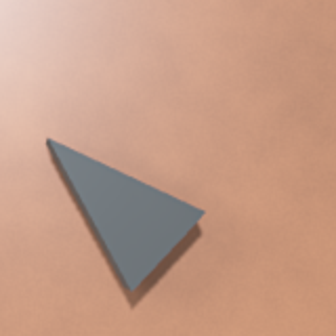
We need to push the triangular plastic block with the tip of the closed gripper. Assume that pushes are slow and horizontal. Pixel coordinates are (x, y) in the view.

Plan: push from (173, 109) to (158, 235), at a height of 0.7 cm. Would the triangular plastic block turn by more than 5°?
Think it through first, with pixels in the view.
In the view, it goes mostly down.
The center of mass is at (124, 214).
The push's line passes right of the center of mass.
Pushing down, right of the center of mass, turns it clockwise.
Answer: Yes.
